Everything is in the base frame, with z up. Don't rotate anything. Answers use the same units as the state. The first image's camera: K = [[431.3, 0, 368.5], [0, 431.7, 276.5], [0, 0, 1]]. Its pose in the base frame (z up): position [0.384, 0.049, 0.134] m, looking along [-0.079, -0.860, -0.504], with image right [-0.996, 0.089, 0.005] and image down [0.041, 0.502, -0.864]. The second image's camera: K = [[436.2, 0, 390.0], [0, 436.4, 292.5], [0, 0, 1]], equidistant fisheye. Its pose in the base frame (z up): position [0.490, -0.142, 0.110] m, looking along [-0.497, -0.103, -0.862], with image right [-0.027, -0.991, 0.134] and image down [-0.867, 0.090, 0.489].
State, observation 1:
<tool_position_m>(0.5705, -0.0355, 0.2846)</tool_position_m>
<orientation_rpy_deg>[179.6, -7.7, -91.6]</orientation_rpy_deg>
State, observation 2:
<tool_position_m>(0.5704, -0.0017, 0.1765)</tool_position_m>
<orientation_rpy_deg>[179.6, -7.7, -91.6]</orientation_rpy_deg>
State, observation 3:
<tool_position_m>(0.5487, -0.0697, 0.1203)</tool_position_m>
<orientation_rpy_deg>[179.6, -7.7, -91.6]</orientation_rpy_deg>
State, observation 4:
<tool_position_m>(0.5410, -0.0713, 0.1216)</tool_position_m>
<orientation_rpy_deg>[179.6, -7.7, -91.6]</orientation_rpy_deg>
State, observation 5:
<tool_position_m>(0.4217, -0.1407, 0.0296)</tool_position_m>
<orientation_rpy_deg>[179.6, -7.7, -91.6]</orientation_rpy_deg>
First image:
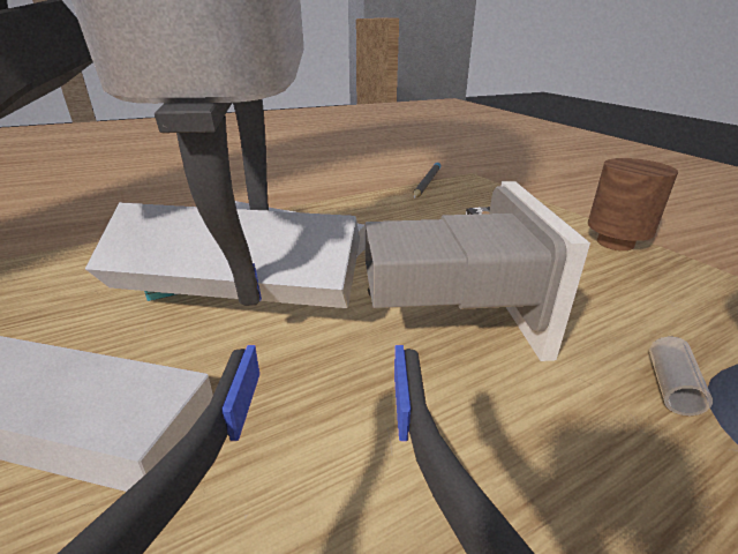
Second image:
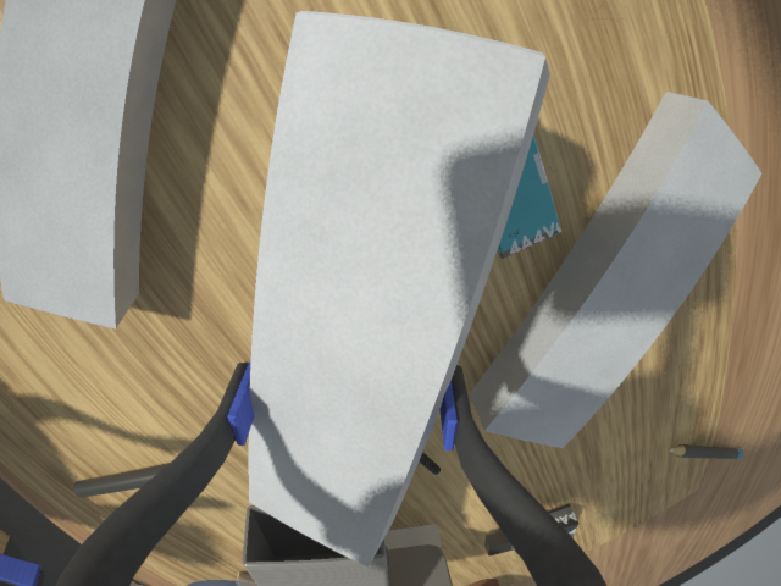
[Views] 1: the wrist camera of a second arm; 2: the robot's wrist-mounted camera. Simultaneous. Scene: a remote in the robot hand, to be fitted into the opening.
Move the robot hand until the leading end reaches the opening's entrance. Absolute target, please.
(0.4143, -0.1365, 0.0312)
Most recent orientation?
[179.6, -7.7, -91.6]
